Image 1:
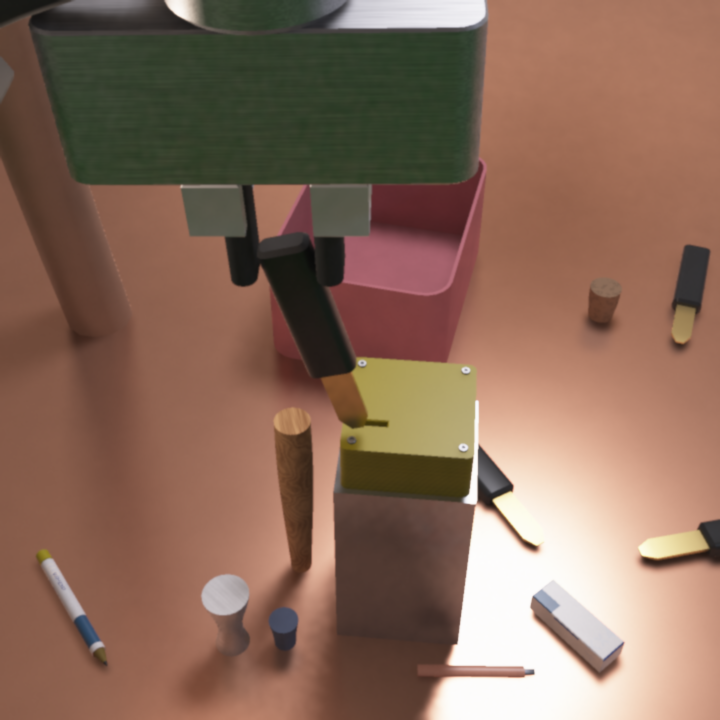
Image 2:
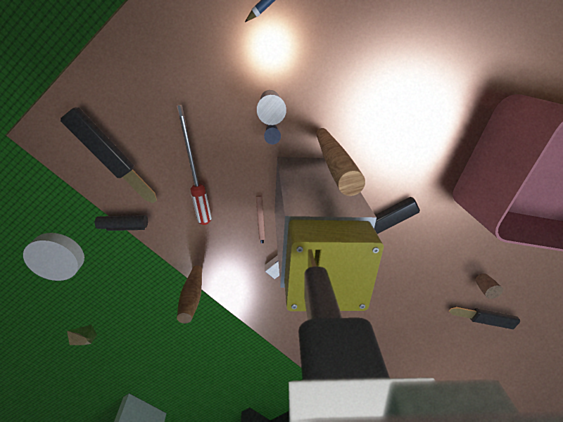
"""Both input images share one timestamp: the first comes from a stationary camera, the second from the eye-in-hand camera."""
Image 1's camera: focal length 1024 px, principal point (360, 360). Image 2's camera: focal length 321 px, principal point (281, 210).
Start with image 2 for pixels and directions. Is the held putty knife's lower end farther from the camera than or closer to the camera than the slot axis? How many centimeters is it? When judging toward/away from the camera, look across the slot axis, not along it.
0.77 cm closer
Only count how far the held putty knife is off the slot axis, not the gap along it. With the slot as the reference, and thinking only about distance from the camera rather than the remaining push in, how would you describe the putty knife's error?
Closer to the camera than the target
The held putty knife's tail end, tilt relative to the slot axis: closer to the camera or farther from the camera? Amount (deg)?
15° closer
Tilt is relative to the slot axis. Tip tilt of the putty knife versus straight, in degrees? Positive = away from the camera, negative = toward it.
+15°
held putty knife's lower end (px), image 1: (358, 427)
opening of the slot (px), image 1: (372, 422)
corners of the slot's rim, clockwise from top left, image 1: (356, 419), (388, 421), (387, 426), (356, 424)
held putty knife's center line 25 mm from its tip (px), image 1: (343, 392)
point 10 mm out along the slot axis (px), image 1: (372, 408)
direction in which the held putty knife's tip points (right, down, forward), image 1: [0.26, 0.67, 0.69]
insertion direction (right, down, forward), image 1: [0.00, 0.72, 0.69]
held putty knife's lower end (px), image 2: (308, 254)
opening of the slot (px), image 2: (316, 259)
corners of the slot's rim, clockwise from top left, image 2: (315, 250), (320, 250), (318, 267), (313, 267)
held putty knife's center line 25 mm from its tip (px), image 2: (312, 270)
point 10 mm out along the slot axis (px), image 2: (319, 268)
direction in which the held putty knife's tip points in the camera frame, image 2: [0.00, -0.25, 0.97]
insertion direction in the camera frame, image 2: [-0.06, -0.49, 0.87]
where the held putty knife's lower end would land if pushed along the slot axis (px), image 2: (308, 251)
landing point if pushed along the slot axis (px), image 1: (358, 432)
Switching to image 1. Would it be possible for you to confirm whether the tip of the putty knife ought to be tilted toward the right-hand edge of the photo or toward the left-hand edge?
It ought to be tilted toward the left-hand edge.
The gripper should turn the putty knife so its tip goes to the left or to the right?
So the tip goes to the left.
